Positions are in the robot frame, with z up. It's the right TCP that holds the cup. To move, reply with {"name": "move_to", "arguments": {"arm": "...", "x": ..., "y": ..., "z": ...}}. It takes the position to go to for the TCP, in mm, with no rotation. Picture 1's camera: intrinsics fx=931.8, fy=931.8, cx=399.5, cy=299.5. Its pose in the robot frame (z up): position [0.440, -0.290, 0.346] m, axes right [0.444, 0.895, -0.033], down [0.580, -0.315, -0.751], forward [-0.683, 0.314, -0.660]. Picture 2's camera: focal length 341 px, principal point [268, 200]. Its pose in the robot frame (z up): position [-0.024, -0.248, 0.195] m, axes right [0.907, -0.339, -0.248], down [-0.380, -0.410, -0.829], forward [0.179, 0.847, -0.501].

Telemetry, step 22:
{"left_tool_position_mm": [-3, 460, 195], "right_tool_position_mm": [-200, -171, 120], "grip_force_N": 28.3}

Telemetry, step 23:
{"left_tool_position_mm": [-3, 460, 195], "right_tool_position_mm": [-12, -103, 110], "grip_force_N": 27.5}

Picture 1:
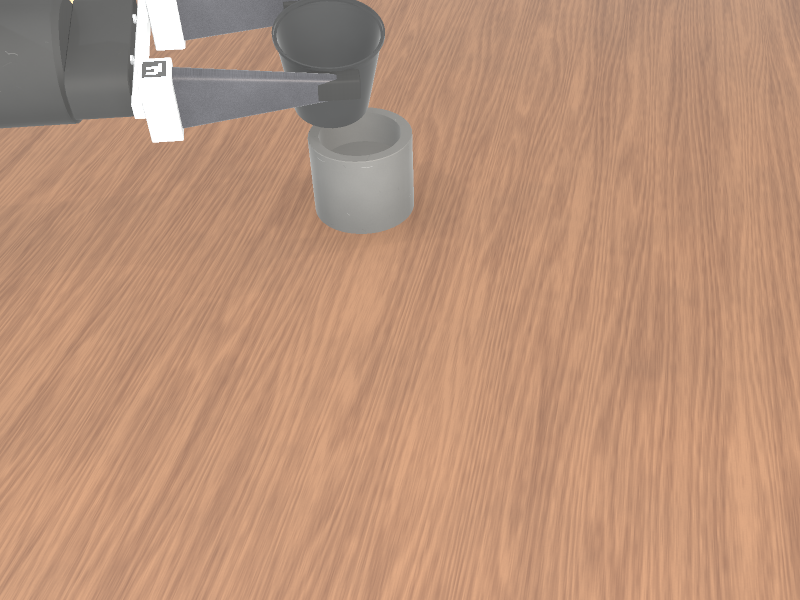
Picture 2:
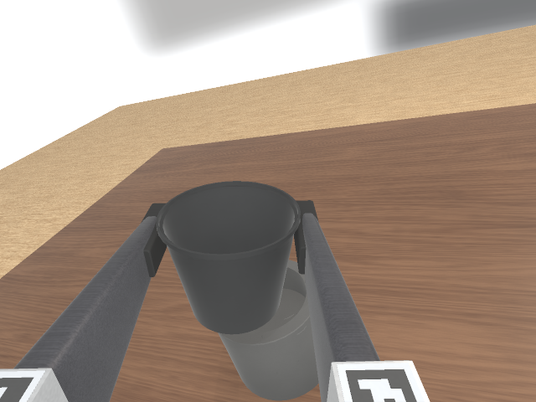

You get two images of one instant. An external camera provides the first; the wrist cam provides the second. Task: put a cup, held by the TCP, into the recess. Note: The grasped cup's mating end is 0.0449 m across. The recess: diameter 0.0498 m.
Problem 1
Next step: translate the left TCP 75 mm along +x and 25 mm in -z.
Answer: {"name": "move_to", "arguments": {"arm": "left", "x": 72, "y": 460, "z": 170}}
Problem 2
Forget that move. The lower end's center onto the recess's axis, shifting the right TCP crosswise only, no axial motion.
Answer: {"name": "move_to", "arguments": {"arm": "right", "x": 2, "y": -92, "z": 110}}
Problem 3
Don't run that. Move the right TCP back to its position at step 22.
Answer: {"name": "move_to", "arguments": {"arm": "right", "x": -200, "y": -171, "z": 120}}
